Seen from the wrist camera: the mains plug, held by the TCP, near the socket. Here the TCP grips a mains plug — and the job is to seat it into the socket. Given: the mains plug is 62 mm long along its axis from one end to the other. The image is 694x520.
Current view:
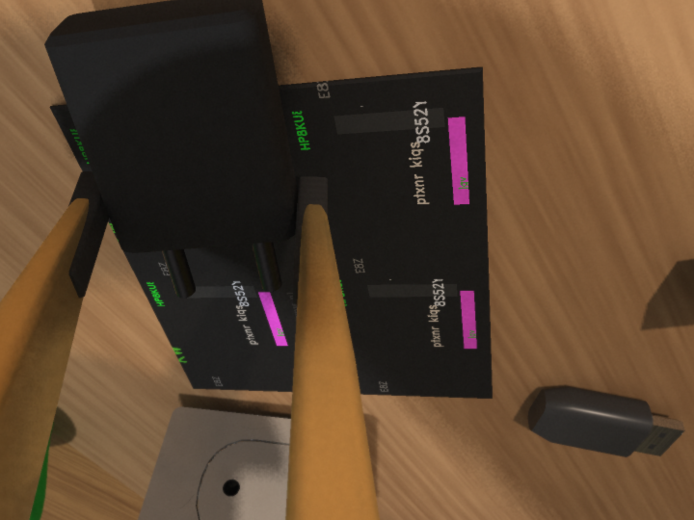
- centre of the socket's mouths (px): (263, 492)
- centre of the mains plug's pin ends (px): (229, 289)
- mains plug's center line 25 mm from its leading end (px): (202, 194)
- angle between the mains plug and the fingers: 103°
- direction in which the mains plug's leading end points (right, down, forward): [0.16, 0.83, 0.53]
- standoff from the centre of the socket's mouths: 79.3 mm
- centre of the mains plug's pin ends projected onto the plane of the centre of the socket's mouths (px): (266, 468)
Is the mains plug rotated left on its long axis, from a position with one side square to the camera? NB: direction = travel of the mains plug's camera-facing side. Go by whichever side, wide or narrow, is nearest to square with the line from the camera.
yes
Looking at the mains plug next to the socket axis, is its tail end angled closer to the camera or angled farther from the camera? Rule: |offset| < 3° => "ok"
farther
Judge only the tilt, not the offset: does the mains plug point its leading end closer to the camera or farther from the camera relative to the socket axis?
closer
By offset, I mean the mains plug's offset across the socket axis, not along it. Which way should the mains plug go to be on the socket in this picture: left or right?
left
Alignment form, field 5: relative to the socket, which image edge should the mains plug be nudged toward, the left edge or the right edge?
Left edge
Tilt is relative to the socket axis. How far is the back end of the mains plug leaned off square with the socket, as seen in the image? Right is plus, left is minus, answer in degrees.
-3°
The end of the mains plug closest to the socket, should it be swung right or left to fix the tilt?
It should be swung left.
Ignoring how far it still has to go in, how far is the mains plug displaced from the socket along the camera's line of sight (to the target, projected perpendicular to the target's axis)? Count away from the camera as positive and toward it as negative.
+6.5 mm
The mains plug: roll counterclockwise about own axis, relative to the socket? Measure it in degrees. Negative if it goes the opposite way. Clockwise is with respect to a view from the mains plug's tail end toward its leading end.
+6
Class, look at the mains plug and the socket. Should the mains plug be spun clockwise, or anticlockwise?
clockwise
